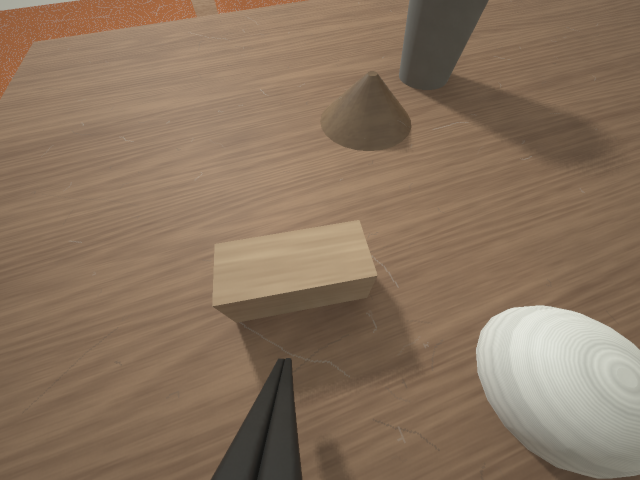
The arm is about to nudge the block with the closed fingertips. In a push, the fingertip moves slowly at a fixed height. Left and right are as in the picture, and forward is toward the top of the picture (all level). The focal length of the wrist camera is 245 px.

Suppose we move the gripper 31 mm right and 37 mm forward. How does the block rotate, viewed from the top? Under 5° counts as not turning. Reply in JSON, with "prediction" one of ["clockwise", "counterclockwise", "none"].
{"prediction": "counterclockwise"}

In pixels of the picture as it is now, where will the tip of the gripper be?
[362, 274]

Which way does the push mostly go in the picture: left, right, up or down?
up

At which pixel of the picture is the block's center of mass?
[296, 272]

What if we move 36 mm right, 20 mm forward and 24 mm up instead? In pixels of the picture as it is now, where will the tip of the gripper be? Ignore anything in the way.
[389, 295]

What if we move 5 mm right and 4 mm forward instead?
[300, 357]
